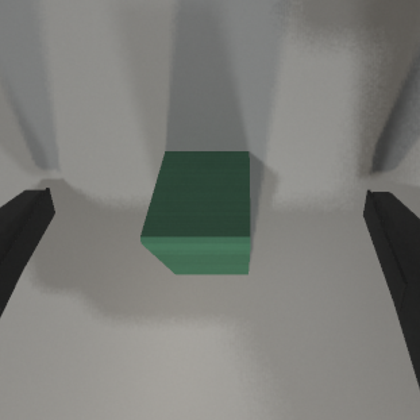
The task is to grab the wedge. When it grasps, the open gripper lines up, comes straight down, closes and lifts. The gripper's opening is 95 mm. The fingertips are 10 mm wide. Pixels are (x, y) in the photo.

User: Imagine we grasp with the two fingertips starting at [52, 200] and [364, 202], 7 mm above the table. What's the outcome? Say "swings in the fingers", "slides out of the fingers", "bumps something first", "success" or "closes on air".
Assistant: success
